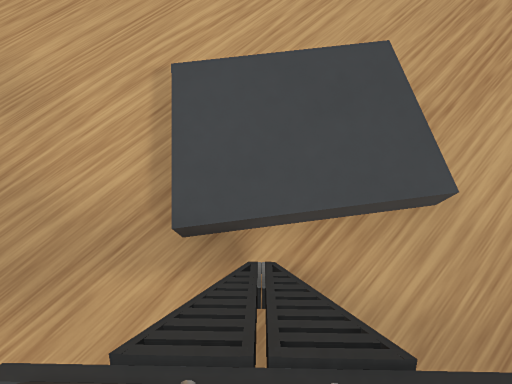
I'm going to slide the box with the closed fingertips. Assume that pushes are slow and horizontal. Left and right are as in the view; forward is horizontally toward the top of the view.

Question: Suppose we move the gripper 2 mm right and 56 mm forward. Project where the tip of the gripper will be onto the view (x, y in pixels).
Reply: (263, 171)

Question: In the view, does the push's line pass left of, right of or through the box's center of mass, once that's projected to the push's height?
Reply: Left of it

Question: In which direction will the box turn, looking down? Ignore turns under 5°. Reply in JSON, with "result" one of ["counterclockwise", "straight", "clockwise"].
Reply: {"result": "clockwise"}

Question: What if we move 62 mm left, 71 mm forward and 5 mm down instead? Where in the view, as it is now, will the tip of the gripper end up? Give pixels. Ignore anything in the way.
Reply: (161, 155)

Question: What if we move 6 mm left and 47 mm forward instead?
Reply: (250, 185)

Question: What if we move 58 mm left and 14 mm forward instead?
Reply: (150, 243)

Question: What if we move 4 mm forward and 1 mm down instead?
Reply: (261, 262)

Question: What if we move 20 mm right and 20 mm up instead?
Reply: (309, 266)
